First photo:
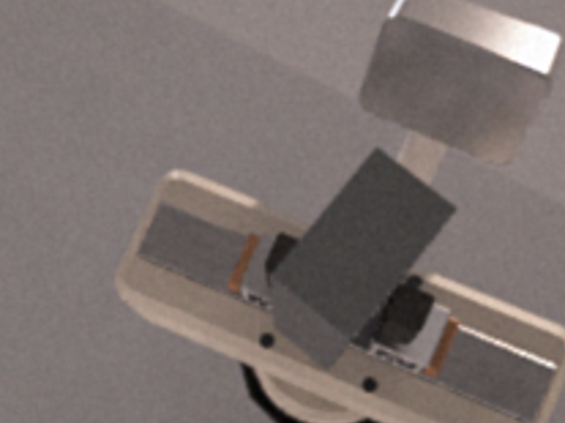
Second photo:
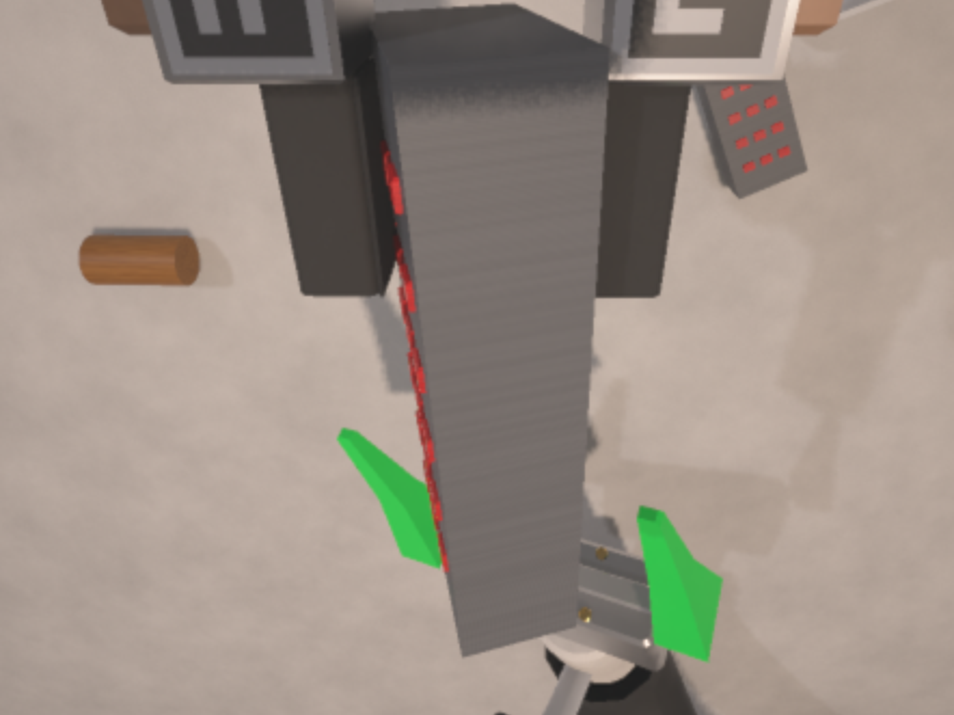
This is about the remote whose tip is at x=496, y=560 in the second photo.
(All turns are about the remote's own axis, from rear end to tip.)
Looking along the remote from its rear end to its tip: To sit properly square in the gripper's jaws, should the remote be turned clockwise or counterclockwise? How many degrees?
clockwise, 15 deg
